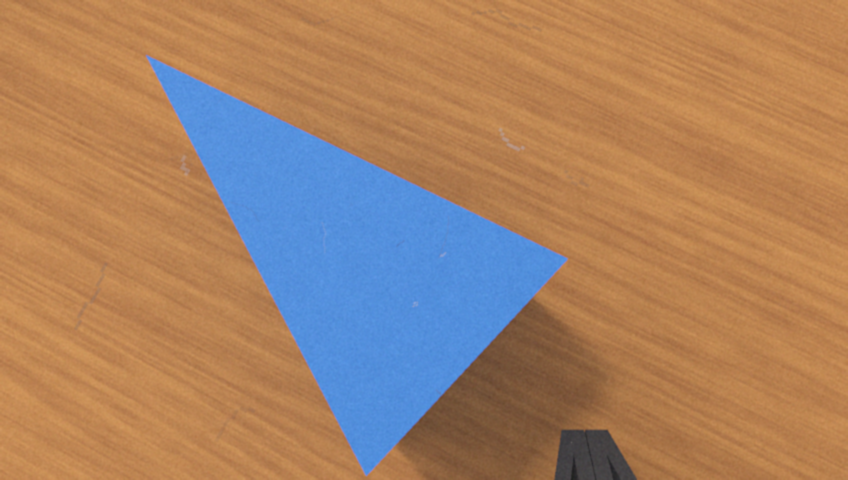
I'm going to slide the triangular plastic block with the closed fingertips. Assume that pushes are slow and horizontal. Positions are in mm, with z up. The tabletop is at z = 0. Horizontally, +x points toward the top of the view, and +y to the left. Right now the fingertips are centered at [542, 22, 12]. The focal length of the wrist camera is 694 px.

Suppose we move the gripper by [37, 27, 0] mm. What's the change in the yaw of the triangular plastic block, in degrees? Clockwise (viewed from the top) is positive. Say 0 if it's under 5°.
-24
